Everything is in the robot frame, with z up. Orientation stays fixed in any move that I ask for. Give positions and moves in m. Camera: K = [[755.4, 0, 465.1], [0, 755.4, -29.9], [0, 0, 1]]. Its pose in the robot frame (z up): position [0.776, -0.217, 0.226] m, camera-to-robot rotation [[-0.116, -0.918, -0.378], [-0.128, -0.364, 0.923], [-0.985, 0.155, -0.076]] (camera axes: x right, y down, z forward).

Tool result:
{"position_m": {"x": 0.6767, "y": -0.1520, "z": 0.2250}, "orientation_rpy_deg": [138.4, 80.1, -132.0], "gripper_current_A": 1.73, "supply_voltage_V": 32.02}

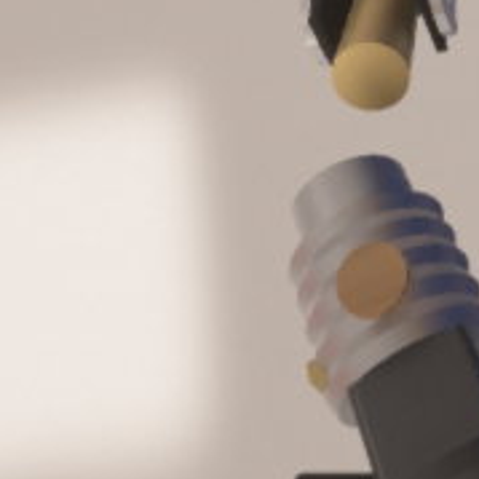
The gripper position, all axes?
{"x": 0.6767, "y": -0.1520, "z": 0.2250}

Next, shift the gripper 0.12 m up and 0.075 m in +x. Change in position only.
{"x": 0.0750, "y": 0.0000, "z": 0.1200}

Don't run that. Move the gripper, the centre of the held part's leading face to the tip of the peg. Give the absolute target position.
{"x": 0.6900, "y": -0.1366, "z": 0.2189}

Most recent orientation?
[138.4, 80.1, -132.0]
